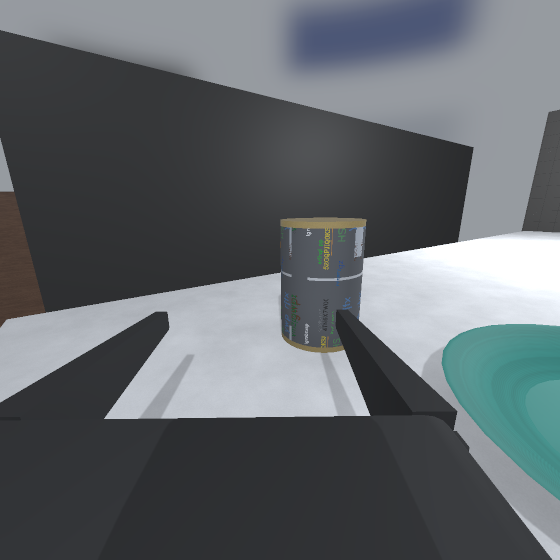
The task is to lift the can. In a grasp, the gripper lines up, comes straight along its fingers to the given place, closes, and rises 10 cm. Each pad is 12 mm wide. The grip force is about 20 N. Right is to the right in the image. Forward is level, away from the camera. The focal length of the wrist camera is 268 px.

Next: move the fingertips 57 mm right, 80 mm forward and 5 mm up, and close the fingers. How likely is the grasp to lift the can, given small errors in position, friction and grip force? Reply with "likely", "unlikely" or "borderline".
likely

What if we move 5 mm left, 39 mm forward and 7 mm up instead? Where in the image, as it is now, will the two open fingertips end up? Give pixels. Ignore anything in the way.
[181, 289] and [318, 288]

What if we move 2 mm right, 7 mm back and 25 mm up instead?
[161, 284] and [344, 282]

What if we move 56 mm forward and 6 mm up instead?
[195, 284] and [322, 282]

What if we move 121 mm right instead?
[366, 318] and [533, 316]

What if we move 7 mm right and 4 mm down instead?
[180, 325] and [346, 323]

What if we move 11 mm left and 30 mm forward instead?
[169, 302] and [311, 301]
